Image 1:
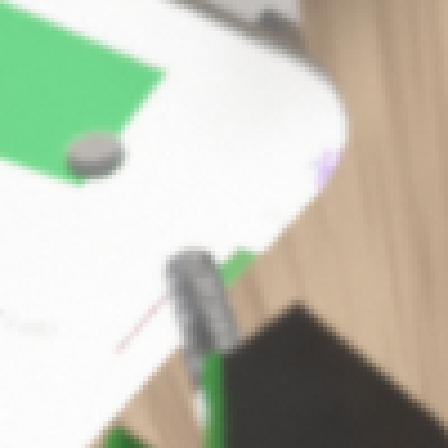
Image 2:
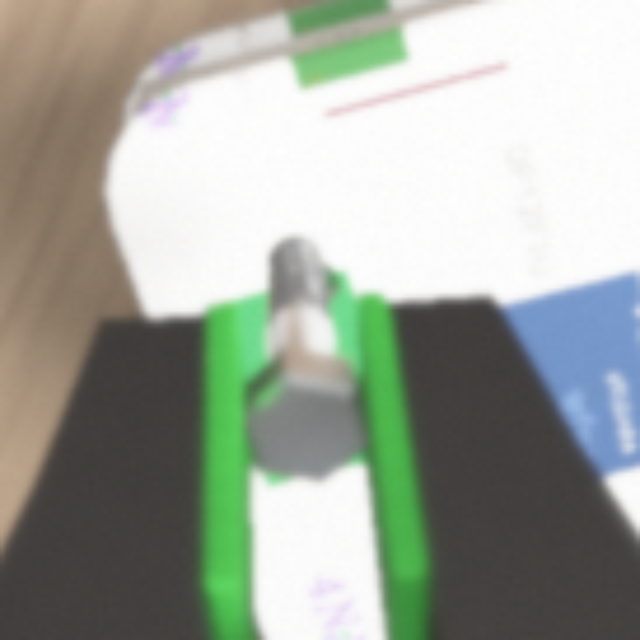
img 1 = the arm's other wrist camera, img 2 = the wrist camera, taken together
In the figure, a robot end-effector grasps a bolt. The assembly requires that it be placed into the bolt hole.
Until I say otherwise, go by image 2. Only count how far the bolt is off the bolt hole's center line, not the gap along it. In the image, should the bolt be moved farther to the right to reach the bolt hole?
Yes

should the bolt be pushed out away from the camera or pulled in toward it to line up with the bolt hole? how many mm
pushed out away from the camera, 5.7 mm

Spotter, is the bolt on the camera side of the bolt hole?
Yes

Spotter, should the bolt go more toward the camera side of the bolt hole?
No
